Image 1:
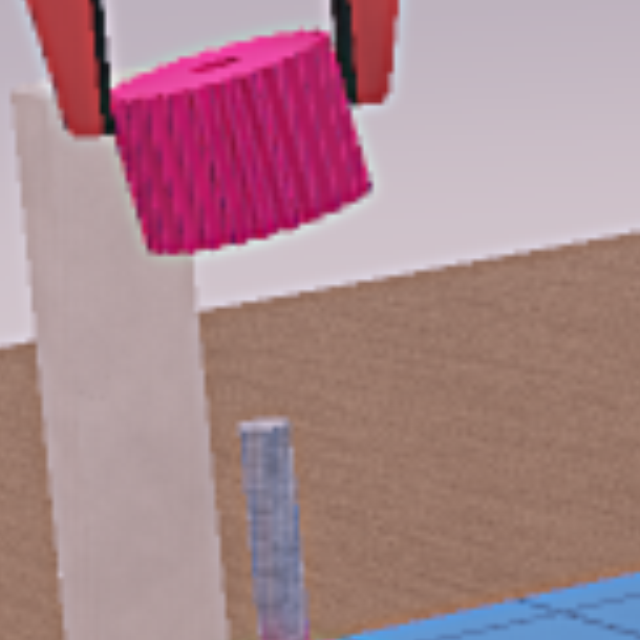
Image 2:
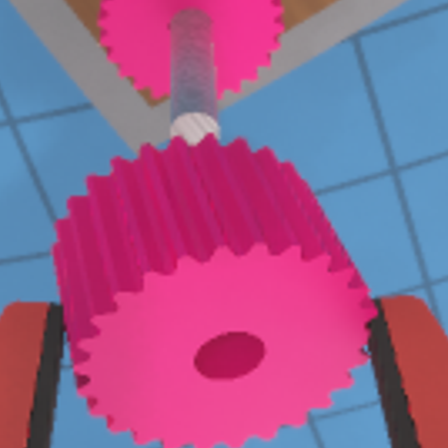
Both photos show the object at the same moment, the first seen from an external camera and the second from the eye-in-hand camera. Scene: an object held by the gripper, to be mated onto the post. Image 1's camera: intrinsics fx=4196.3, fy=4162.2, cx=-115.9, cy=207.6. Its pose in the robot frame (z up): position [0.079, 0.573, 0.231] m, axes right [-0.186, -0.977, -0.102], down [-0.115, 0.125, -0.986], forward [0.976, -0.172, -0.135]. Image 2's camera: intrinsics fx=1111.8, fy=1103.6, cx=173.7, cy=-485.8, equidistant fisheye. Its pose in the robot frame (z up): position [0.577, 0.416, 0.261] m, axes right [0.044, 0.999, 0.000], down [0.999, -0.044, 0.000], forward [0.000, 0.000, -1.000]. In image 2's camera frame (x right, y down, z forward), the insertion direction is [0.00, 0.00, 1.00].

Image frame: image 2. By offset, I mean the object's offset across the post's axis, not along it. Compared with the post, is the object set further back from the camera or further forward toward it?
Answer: Further forward

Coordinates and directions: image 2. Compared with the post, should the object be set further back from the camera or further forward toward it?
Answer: Further back

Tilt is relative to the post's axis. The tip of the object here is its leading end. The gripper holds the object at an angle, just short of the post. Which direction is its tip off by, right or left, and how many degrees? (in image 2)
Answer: Left, 11 degrees
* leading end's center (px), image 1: (259, 217)
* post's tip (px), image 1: (264, 423)
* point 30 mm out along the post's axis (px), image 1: (246, 226)
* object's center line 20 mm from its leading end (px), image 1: (221, 89)
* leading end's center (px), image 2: (186, 240)
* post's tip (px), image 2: (194, 132)
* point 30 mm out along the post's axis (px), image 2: (198, 246)
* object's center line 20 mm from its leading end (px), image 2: (222, 336)
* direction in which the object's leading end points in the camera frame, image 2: [-0.19, 0.00, 0.98]
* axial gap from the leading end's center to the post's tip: 31.4 mm
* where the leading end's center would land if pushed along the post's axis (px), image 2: (184, 120)
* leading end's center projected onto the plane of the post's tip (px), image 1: (278, 425)
